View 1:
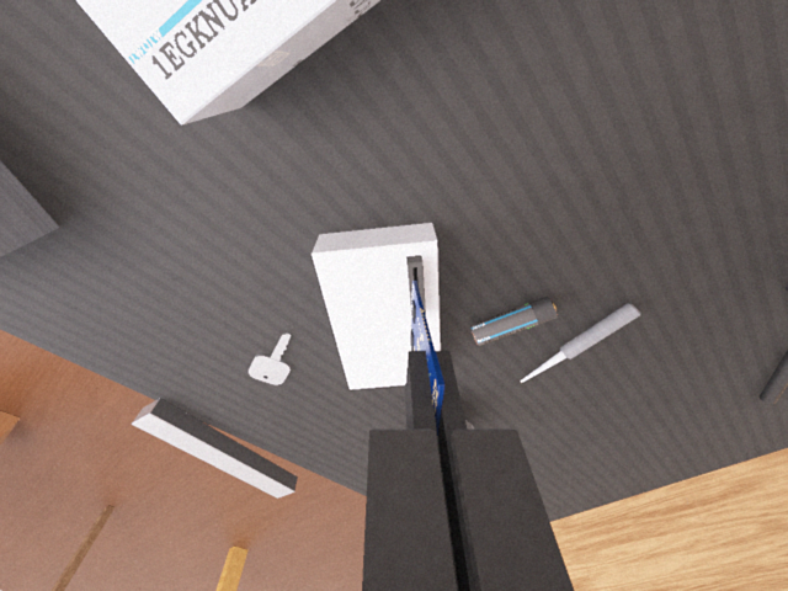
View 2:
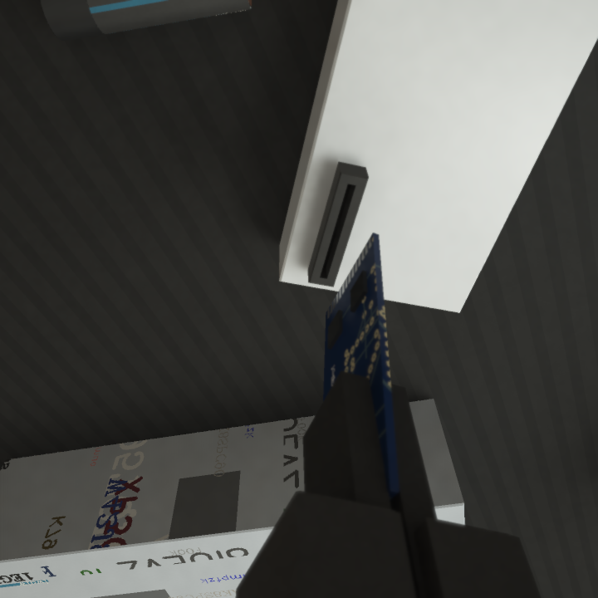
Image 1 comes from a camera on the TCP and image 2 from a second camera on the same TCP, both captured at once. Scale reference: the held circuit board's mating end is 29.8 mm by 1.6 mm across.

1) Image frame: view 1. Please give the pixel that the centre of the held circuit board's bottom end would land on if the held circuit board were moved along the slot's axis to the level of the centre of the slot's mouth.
(410, 290)
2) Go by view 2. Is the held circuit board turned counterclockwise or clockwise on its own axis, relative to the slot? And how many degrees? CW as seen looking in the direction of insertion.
clockwise, 7.7°
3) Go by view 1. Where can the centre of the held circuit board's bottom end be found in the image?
(412, 310)
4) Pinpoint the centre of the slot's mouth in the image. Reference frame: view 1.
(417, 293)
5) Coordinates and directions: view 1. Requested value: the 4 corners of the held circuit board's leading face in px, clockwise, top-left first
(412, 280), (416, 280), (412, 337), (409, 337)
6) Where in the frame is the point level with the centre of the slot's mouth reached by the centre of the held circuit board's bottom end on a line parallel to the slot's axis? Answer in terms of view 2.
(345, 243)
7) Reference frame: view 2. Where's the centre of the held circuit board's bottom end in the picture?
(350, 275)
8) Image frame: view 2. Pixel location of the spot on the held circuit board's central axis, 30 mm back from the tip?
(352, 365)
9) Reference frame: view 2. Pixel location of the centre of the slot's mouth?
(336, 234)
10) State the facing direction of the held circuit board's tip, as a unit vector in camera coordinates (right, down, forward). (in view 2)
[0.06, -0.69, 0.72]
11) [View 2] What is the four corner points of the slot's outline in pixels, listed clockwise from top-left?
(347, 183), (356, 185), (327, 278), (319, 277)
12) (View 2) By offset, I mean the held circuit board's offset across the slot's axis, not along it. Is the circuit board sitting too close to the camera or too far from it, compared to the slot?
Too far
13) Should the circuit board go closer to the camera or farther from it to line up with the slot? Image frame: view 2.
Closer
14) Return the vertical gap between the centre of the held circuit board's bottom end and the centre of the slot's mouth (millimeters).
16 mm
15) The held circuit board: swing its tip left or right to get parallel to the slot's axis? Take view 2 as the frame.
left
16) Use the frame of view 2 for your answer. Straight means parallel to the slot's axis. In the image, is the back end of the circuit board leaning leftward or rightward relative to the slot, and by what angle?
Leftward, 5.6°
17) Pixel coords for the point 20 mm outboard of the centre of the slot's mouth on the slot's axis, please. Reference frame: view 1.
(420, 318)
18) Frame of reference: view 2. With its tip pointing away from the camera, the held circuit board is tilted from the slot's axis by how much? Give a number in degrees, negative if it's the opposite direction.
-6.2
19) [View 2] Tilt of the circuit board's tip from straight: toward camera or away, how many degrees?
Toward, 6.2°
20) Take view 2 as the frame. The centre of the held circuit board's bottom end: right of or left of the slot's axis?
right
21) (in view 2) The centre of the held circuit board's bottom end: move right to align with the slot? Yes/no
no
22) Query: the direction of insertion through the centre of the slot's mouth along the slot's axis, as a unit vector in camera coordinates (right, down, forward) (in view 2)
[-0.02, -0.59, 0.81]
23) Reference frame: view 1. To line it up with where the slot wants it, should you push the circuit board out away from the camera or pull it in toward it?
Push out
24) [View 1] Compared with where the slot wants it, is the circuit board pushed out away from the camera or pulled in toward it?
Pulled in
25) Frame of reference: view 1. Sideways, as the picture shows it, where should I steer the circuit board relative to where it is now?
Further right
